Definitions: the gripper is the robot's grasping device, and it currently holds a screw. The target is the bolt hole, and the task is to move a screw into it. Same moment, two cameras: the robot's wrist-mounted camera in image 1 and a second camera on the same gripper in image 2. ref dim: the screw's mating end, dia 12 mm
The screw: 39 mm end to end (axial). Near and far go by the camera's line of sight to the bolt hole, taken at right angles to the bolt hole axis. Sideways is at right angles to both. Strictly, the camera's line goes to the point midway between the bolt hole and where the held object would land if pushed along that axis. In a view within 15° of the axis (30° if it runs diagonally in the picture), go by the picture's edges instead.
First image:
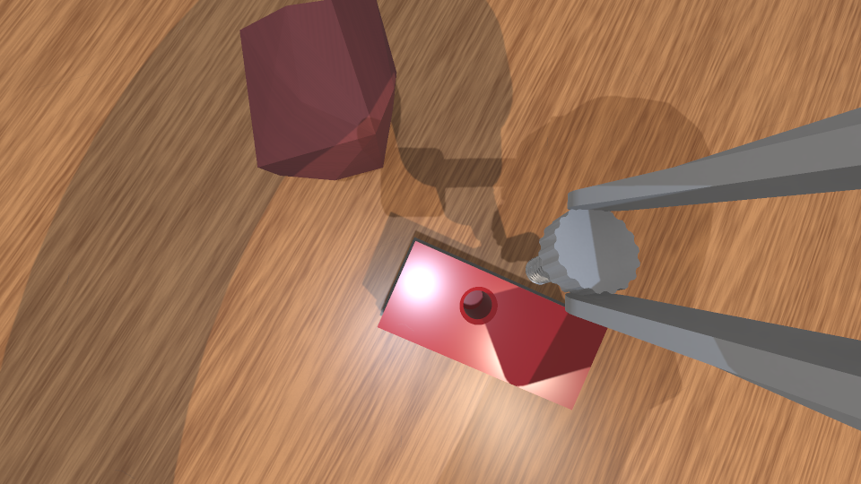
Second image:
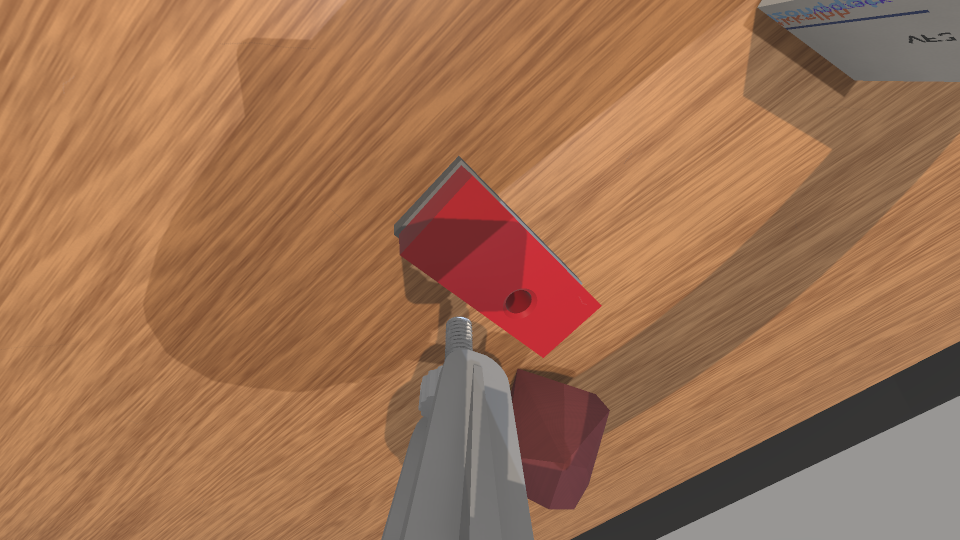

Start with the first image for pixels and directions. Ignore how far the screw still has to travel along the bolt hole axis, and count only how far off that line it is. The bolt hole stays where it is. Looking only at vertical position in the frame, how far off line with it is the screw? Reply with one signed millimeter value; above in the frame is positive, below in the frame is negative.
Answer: +26 mm
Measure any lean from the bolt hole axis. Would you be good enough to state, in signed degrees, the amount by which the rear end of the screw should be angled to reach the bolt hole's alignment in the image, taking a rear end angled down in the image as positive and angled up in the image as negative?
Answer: +17°
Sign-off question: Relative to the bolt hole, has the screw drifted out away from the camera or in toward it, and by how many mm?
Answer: Out away from the camera, 15 mm
